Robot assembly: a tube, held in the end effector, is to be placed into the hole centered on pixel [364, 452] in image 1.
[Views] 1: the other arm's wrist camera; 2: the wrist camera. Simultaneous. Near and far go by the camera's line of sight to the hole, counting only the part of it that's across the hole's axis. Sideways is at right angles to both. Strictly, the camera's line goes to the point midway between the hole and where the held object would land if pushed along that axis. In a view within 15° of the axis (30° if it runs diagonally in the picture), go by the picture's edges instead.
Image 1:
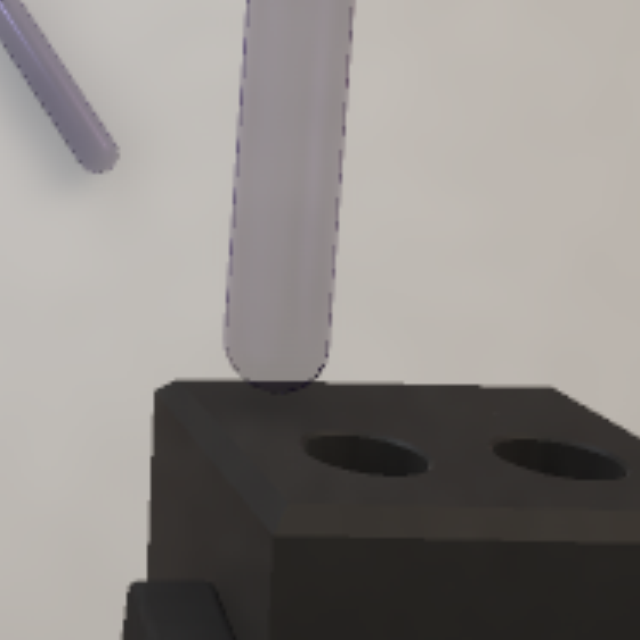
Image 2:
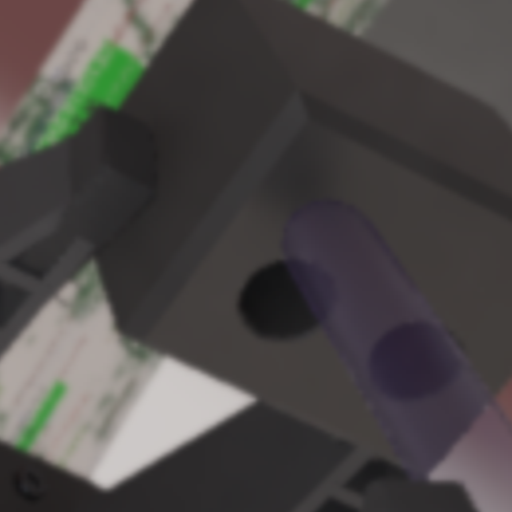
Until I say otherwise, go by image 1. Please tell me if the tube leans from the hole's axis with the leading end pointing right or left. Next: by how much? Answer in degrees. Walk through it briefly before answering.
Leading end at (272, 389)
30 mm back along its center line: (296, 52)
If it were straight, that would be at (287, 52)
The difference has a component of 8.0 px right
At about 12.28 px/mm, that's 8.0 / 12.28 = 0.7 mm
Its rear end leans asin(0.7 / 30) = 1° that way, so its leading end points left
=> 1 deg left

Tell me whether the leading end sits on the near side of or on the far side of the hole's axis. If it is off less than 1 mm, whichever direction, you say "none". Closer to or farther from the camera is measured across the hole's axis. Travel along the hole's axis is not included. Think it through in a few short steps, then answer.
Image 1: leading end at (272, 389), hole at (364, 452)
Image 2: leading end at (314, 221), hole at (287, 300)
Let g be the gap along the axis, d the offset away from image 1's camera, and s the offset to the right in image 1
s ≈ -7.5 mm
In image 1 it looks 4.1 mm out along the axis: 0.95 g + 0.32 d + 0.01 s = 4.1
In image 2 it looks 5.7 mm across the axis (right is positive): 0.98 d + 0.2 s = 5.7
Solving: g = 1.9 mm, d = 7.3 mm
=> far side

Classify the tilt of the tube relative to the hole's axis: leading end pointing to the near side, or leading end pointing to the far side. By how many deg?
2 deg to the near side
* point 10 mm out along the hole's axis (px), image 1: (370, 331)
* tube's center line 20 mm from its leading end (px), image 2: (399, 354)
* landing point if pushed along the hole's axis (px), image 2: (308, 210)
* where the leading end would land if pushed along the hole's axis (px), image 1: (271, 410)

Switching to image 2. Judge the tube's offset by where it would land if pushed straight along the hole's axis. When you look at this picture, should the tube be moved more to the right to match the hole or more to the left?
left

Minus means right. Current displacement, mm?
-5.9 mm
